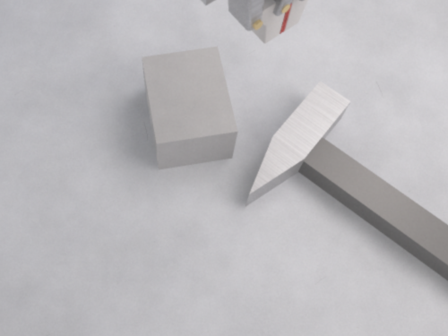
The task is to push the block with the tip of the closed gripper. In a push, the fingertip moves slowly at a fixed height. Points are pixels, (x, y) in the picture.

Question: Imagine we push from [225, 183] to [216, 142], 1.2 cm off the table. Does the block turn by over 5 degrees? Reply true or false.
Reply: true
